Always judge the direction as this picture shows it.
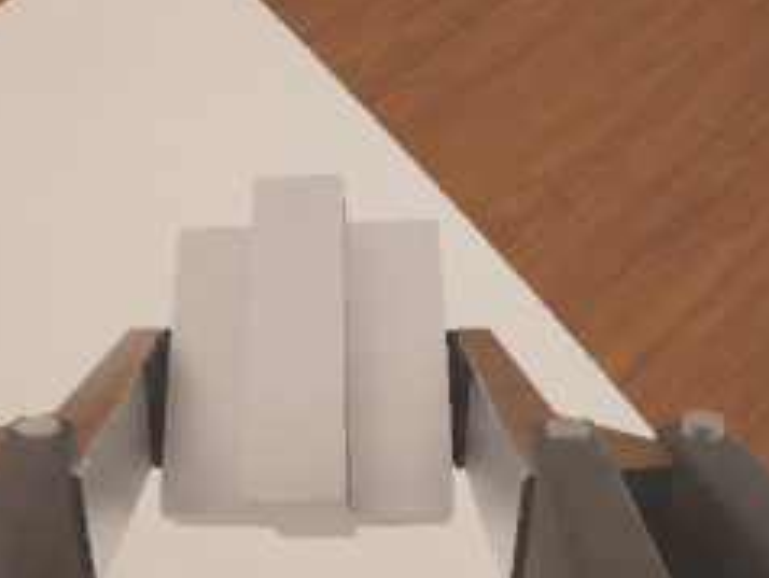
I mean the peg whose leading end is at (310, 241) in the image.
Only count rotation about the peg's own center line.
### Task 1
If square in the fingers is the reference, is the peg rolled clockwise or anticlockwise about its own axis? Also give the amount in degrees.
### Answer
anticlockwise, 4°
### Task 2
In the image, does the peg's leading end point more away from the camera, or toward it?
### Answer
away
